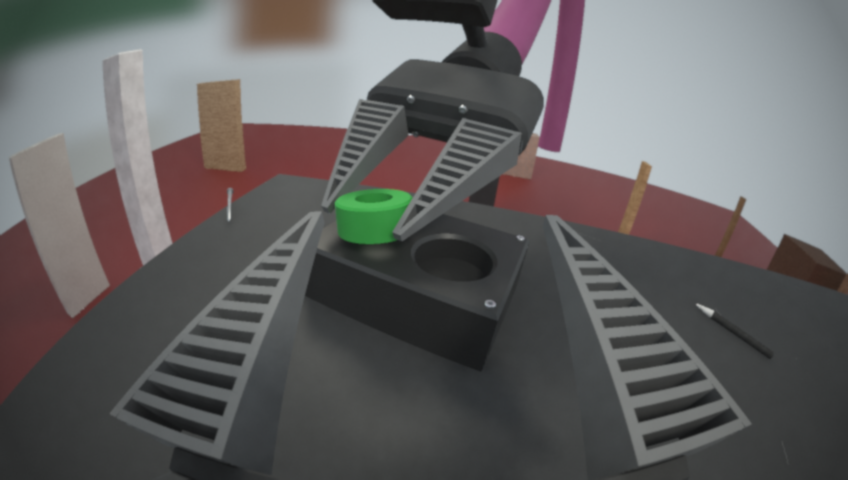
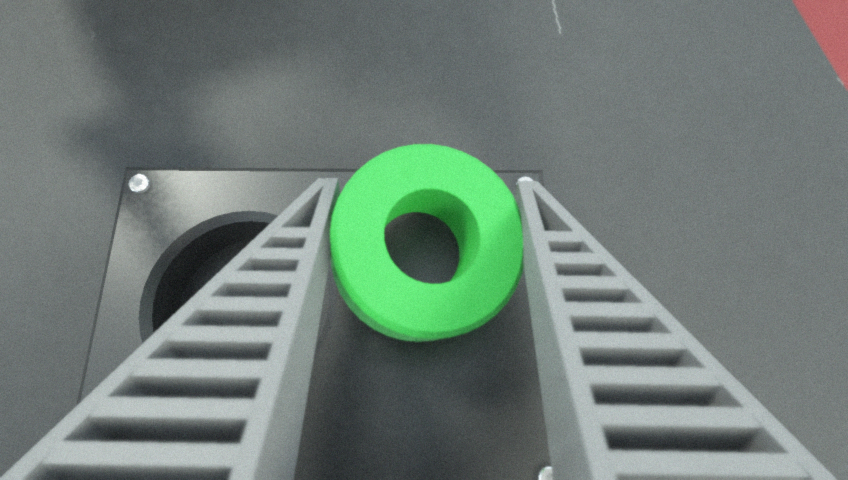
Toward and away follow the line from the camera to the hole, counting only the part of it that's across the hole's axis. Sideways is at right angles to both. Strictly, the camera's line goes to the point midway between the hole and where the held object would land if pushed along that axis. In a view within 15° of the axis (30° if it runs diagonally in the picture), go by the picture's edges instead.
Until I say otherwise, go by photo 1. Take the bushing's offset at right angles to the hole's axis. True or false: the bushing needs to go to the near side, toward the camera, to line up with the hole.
True

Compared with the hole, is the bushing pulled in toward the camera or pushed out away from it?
Pushed out

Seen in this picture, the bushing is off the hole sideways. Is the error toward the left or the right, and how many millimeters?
Toward the left, 40.9 mm

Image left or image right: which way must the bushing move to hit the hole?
Image right

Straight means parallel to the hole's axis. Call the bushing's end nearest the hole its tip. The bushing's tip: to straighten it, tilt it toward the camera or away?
Away, by 7.6°.

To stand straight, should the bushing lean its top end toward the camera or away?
toward

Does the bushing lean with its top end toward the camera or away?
away

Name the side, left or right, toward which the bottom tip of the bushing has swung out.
right

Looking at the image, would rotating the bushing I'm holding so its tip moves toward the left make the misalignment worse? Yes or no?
No

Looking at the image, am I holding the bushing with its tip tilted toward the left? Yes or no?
No
